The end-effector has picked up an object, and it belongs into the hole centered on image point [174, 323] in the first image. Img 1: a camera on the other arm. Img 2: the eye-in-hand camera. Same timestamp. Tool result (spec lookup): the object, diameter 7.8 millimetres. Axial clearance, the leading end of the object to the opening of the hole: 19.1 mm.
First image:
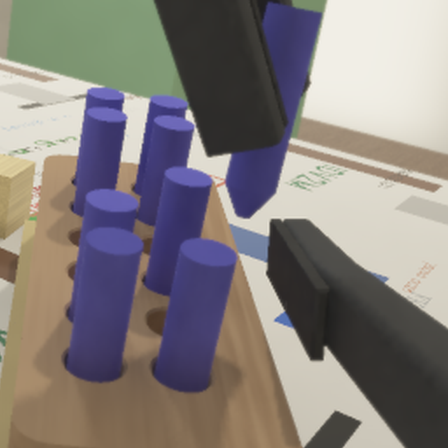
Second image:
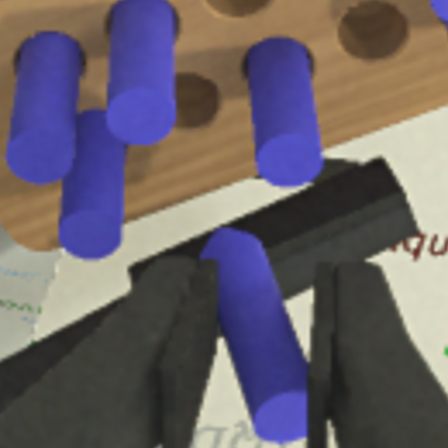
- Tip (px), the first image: [242, 216]
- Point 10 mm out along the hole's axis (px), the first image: [186, 268]
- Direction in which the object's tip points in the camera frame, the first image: [-0.19, 0.95, 0.25]
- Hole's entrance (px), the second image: [185, 103]
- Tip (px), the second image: [222, 233]
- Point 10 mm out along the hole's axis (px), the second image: [186, 149]
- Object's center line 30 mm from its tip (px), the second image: [286, 409]
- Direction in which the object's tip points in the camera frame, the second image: [-0.25, -0.61, 0.75]
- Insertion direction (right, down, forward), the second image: [-0.07, -0.64, 0.77]
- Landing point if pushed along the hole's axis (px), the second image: [217, 140]
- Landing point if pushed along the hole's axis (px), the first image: [217, 323]
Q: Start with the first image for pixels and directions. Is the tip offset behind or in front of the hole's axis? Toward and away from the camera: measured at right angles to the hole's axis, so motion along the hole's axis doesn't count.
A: Behind
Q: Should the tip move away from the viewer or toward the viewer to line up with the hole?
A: Toward
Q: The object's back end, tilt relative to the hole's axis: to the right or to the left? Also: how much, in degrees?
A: Right, 1 degree
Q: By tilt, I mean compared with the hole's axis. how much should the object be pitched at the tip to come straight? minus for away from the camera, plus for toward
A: -11°
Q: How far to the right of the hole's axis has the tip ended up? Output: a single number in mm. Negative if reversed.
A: 6.6
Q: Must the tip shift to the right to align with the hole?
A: No
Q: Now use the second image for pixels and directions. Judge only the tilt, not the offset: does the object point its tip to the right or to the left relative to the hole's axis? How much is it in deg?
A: Left, 11 degrees
